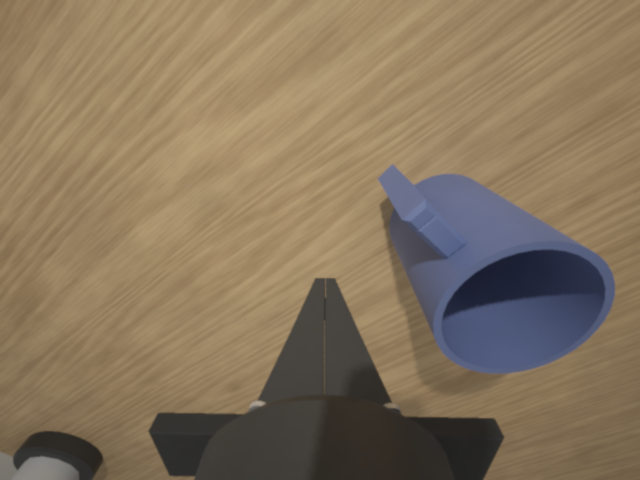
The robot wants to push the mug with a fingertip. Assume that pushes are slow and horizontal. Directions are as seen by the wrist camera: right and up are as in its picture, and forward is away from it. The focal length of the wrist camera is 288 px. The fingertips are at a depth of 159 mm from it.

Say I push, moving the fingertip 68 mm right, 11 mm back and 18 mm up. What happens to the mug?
It slides, and turns clockwise by about 10° (seen from above).

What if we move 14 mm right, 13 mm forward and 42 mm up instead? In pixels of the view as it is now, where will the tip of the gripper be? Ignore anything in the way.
(348, 211)

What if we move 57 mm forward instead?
(323, 273)
